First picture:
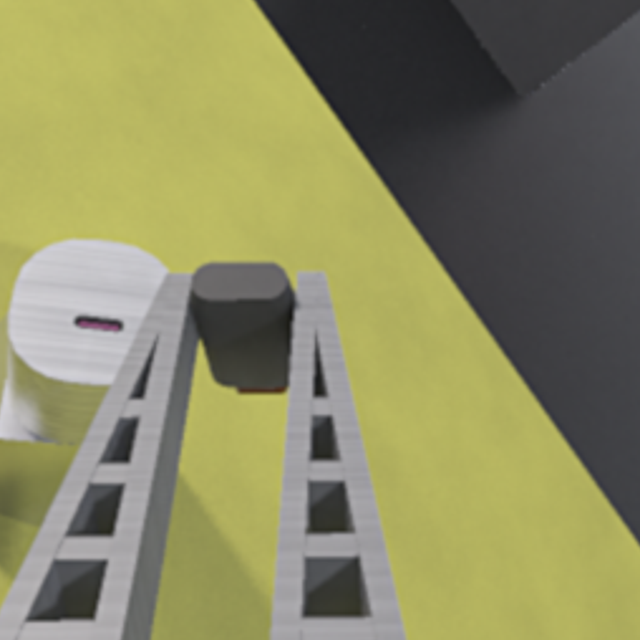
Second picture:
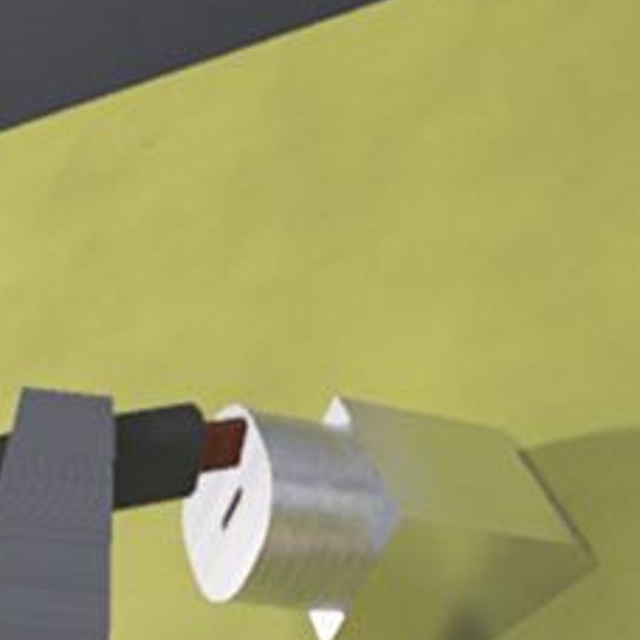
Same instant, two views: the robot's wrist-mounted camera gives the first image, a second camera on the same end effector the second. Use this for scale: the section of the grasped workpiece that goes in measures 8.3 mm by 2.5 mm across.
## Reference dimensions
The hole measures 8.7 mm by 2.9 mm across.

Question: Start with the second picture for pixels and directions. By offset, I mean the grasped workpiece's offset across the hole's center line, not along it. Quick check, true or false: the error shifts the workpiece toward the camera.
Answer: True

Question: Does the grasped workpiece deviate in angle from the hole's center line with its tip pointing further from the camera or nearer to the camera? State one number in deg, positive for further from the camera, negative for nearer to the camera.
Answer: +1

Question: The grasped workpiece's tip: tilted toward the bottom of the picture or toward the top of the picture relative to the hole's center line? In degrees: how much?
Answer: 18° up

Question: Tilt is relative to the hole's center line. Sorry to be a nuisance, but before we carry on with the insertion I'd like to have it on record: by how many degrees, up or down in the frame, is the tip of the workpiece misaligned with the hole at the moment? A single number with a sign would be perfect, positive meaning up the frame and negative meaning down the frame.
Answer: +18°

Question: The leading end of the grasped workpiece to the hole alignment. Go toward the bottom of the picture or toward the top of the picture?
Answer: down

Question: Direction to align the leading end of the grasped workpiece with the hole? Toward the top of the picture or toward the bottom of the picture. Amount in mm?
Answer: 9.6 mm down
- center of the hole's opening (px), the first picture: (99, 323)
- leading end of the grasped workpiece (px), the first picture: (261, 388)
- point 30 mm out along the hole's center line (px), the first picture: (112, 208)
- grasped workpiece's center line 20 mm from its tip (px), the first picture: (250, 332)
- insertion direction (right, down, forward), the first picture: [-0.24, 0.66, 0.71]
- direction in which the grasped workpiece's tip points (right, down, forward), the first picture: [0.00, 0.52, 0.85]
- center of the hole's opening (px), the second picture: (231, 508)
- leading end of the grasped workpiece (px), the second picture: (241, 441)
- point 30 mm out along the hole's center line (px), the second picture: (51, 481)
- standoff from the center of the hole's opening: 15.4 mm
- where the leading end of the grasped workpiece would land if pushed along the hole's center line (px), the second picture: (342, 459)
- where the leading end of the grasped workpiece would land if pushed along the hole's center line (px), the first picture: (246, 439)
